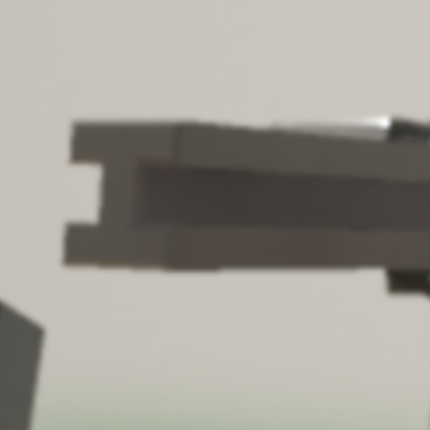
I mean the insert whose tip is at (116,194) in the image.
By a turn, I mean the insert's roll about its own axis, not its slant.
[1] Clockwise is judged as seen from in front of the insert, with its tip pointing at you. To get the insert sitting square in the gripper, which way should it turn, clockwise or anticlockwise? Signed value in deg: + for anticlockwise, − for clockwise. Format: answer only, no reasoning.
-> 3

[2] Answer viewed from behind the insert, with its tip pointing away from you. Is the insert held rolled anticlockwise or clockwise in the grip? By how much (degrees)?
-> 3° anticlockwise

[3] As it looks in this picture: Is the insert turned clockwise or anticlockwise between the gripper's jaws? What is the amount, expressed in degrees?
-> 3° clockwise
